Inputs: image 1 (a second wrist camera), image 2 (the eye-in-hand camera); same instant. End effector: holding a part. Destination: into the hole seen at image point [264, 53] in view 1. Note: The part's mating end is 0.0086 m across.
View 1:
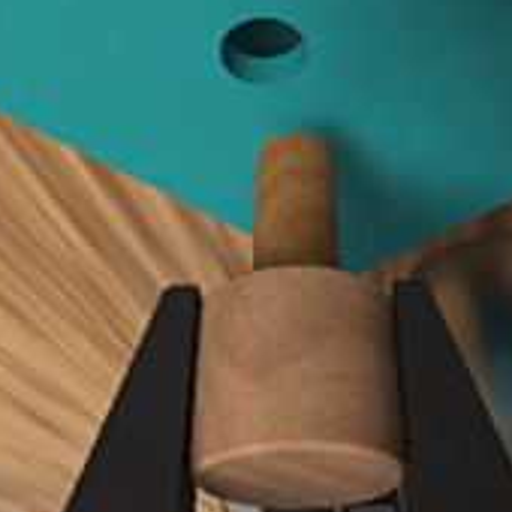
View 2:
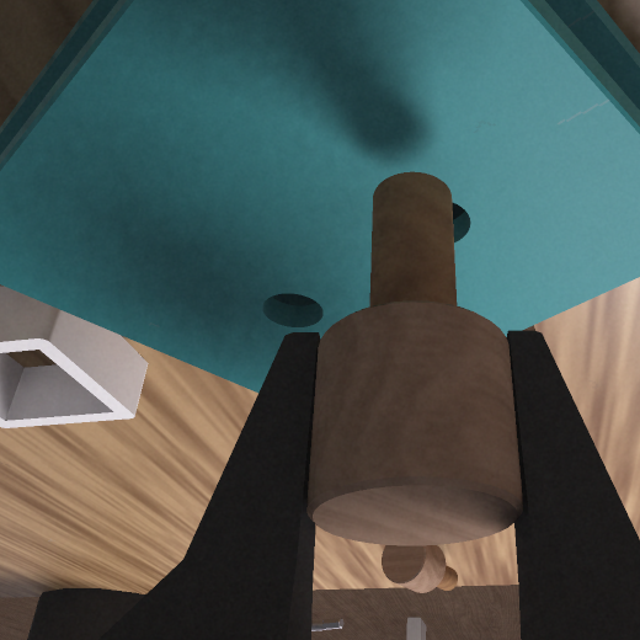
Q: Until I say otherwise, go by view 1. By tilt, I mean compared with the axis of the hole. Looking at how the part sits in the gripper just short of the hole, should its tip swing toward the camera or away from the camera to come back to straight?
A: Its tip should swing 2° toward the camera.

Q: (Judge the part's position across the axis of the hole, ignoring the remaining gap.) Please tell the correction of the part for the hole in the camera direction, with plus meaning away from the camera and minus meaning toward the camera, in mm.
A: -10 mm

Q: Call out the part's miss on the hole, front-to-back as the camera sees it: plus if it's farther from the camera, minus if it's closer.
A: +10 mm

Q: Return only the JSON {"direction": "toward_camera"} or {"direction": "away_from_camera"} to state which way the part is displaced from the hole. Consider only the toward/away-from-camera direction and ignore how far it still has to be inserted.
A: {"direction": "away_from_camera"}

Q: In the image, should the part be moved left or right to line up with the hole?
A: Left

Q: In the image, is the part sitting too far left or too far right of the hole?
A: Right

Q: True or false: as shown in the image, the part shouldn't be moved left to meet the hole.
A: False
